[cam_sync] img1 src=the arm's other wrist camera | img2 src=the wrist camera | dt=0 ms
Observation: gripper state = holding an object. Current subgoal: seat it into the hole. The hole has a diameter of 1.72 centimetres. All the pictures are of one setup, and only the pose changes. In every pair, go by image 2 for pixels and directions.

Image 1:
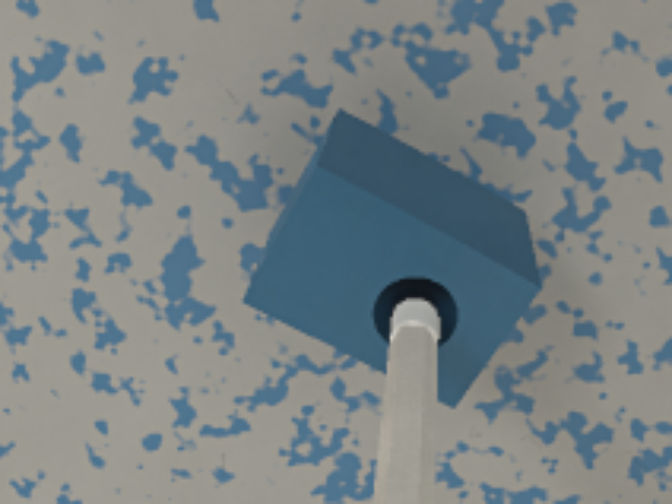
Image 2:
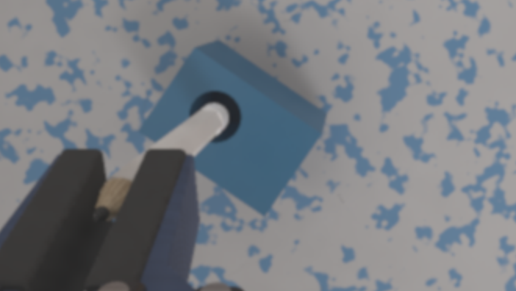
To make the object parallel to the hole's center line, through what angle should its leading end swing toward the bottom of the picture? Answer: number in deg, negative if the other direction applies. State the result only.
0.0
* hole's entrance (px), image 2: (215, 116)

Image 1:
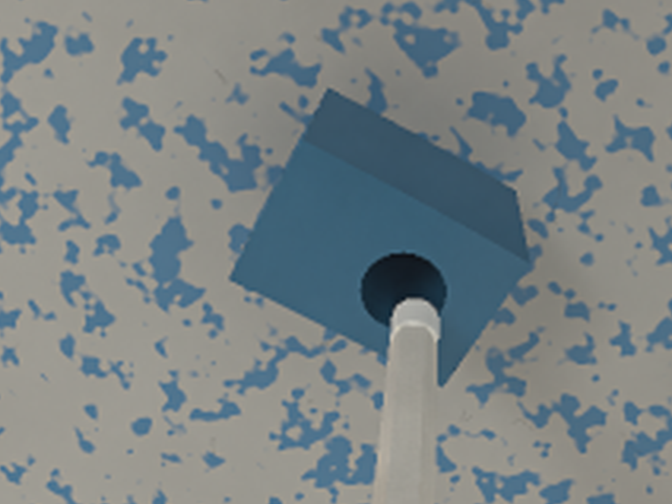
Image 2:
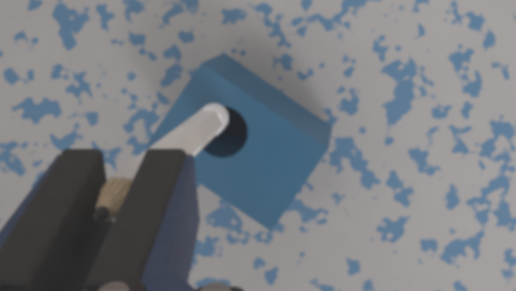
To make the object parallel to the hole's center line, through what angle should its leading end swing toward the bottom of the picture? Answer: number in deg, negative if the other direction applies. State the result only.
0.0
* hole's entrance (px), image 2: (221, 132)

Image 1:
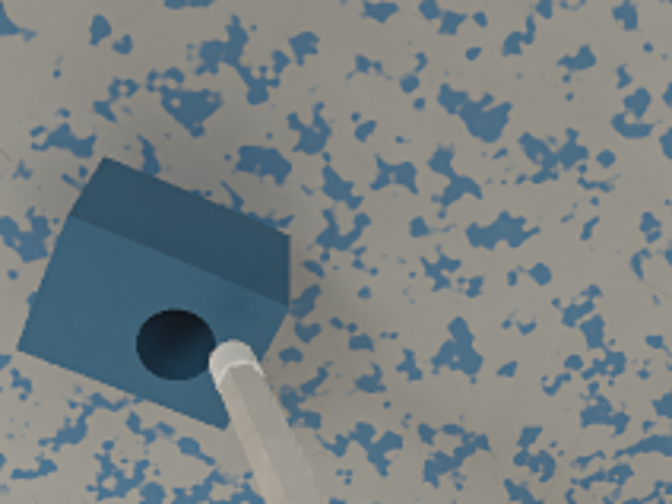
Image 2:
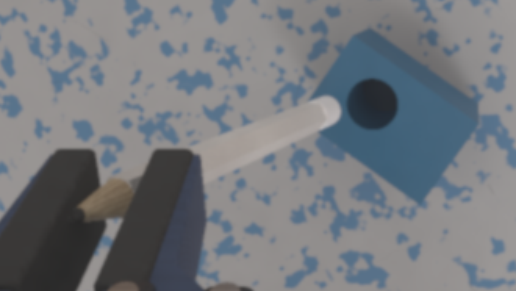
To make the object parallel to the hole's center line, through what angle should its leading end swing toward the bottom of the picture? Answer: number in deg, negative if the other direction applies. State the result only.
1.3
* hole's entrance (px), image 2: (372, 104)

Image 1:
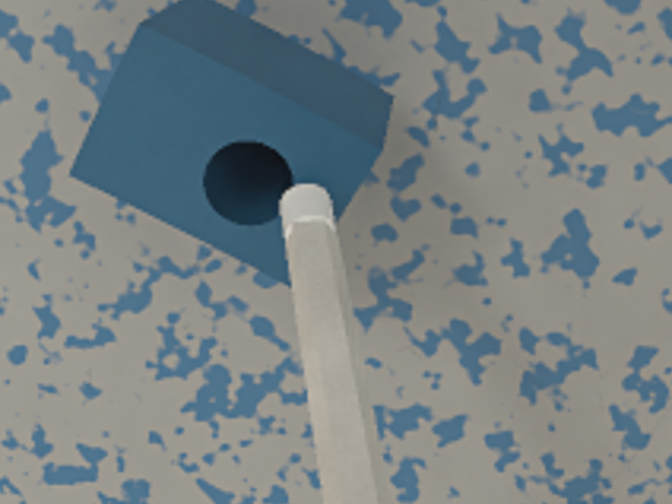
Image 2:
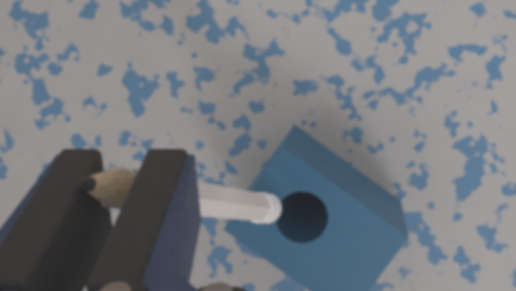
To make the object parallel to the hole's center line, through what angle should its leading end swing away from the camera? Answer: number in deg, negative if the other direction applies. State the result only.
-13.7
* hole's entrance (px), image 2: (301, 217)

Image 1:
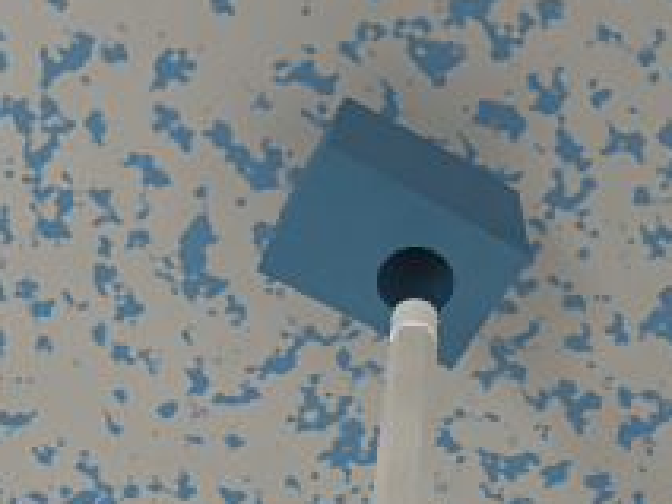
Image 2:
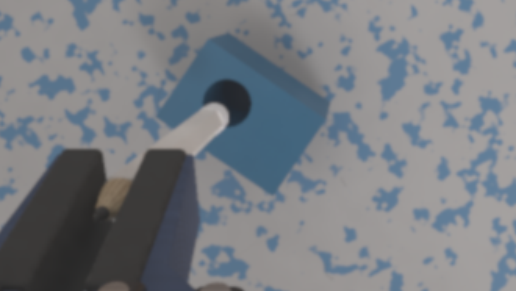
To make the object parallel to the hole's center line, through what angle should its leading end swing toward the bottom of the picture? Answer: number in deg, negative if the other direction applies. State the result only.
0.1
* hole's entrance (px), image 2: (227, 103)

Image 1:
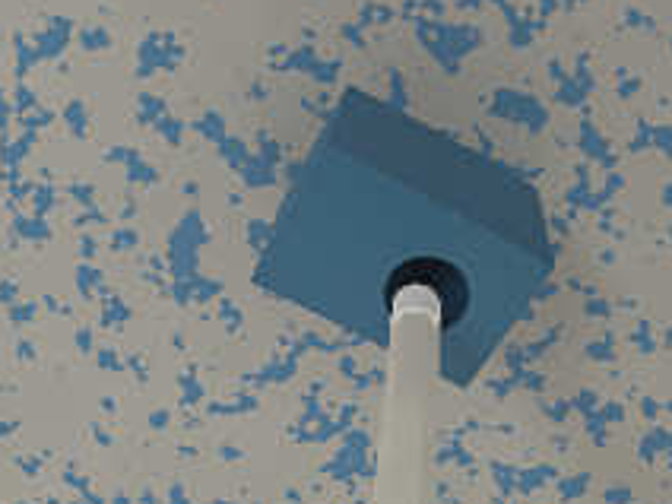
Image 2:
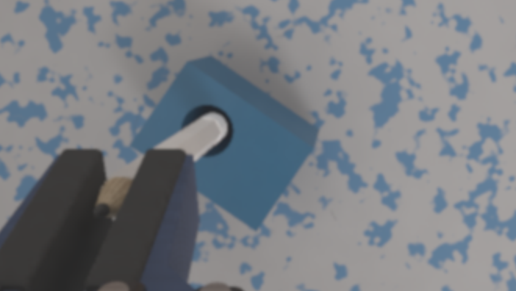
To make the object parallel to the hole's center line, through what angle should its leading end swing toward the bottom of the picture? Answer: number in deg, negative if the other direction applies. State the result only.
0.0
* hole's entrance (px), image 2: (207, 130)
